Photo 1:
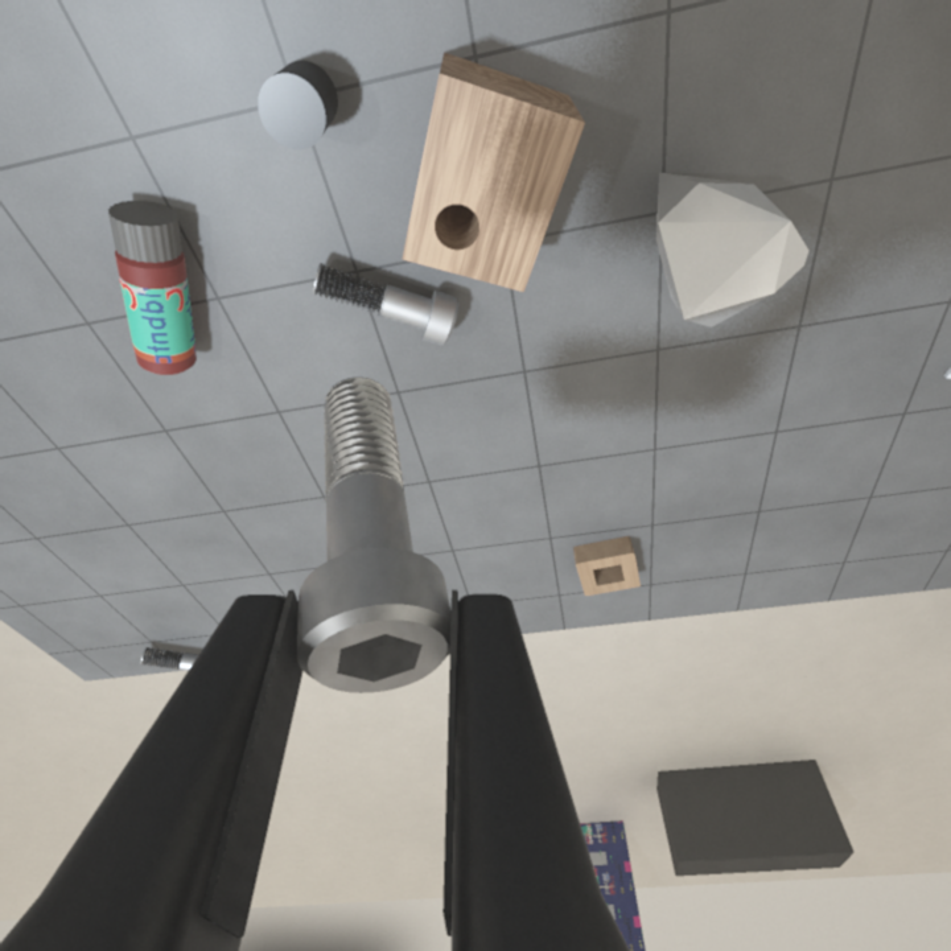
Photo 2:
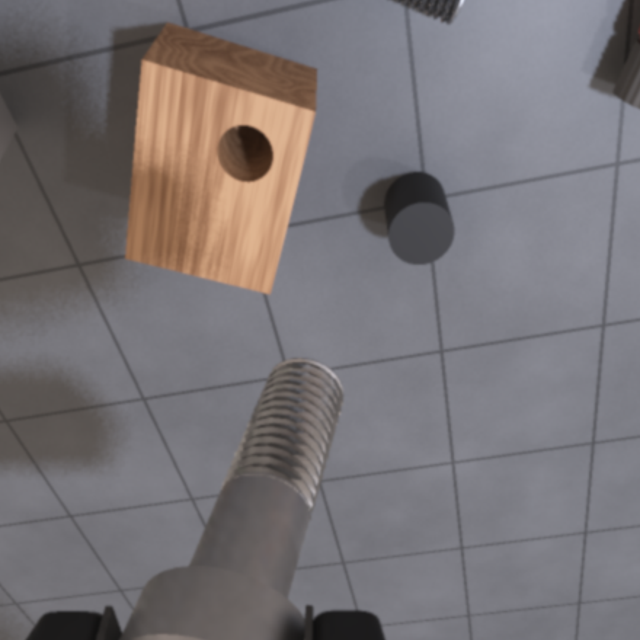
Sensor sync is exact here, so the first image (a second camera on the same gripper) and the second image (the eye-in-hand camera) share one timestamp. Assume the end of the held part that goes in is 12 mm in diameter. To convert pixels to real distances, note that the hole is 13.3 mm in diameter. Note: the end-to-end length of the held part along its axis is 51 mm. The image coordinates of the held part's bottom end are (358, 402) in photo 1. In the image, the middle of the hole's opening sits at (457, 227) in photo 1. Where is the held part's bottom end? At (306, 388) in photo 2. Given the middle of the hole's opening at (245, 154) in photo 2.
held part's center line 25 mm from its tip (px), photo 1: (366, 502)
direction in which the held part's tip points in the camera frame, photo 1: [-0.19, -0.68, 0.71]
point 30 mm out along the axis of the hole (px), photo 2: (233, 208)
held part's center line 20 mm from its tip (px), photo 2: (273, 481)
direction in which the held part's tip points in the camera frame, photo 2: [0.18, -0.68, 0.71]
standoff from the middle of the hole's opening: 88.5 mm
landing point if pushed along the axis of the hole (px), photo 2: (314, 161)
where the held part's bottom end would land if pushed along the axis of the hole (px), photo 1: (400, 221)

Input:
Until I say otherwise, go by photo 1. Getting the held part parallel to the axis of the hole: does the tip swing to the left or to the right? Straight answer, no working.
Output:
right

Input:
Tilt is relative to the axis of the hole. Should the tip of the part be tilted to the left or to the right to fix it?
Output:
The tip should be tilted to the right.
